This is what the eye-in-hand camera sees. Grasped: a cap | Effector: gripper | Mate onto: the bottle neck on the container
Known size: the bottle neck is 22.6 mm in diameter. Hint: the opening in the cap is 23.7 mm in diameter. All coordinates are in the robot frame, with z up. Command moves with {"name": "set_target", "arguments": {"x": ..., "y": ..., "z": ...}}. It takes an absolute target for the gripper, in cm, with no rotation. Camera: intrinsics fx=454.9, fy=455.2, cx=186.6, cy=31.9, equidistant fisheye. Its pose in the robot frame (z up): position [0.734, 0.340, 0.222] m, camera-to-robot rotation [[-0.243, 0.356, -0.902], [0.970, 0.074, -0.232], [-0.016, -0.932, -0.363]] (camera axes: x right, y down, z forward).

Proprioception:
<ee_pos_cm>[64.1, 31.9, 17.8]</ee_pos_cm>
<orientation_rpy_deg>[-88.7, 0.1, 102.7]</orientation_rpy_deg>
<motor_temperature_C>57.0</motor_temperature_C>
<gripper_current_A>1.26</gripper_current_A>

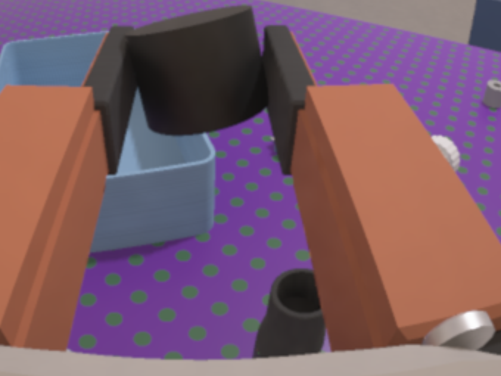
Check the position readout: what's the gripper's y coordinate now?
31.9 cm

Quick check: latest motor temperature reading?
57.0 C

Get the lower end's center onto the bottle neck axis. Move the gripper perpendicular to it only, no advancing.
{"name": "set_target", "arguments": {"x": 62.7, "y": 35.0, "z": 17.8}}
